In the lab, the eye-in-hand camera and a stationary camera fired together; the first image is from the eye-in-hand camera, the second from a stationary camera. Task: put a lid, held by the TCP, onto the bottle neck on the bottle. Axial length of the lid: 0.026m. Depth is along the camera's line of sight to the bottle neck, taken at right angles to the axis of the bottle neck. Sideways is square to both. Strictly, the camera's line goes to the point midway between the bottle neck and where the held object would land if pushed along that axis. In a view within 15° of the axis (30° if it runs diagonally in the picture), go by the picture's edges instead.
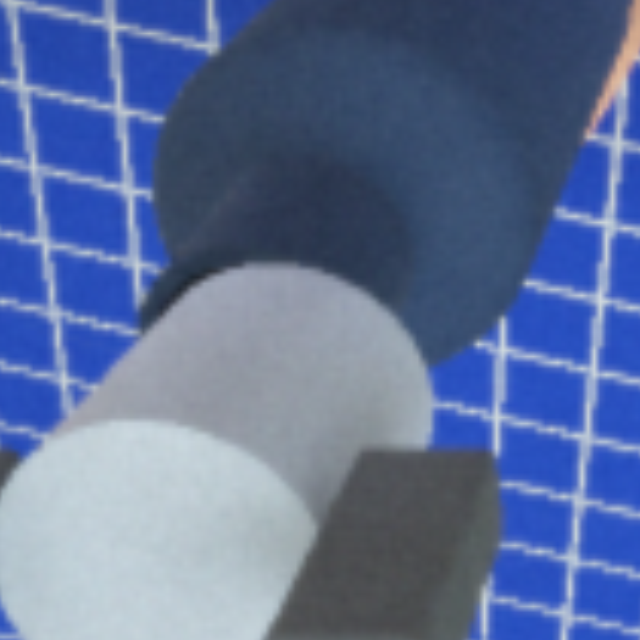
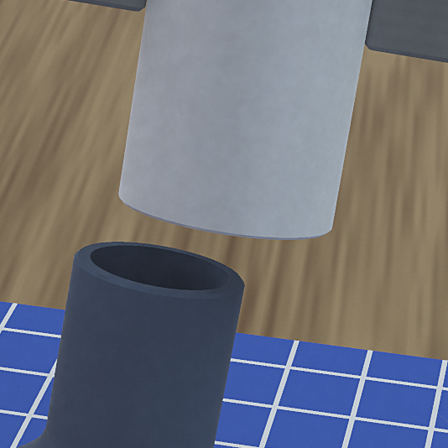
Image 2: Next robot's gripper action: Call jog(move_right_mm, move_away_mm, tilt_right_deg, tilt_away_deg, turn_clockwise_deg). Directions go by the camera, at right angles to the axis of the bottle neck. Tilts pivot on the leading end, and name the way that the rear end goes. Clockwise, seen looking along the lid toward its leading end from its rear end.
jog(-5.5, 0.1, 1, -2, 0)
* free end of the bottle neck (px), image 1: (247, 349)
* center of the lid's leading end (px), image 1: (291, 395)
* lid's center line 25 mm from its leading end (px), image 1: (168, 566)
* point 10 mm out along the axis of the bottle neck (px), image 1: (205, 409)
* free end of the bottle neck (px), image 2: (159, 267)
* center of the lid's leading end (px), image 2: (224, 212)
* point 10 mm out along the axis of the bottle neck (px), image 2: (176, 173)
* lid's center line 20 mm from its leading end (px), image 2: (256, 16)
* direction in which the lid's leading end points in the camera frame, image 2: [-0.14, 0.96, 0.25]
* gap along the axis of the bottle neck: 7 mm
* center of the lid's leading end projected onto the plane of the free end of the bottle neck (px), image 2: (212, 277)
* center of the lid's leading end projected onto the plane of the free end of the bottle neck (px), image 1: (316, 354)
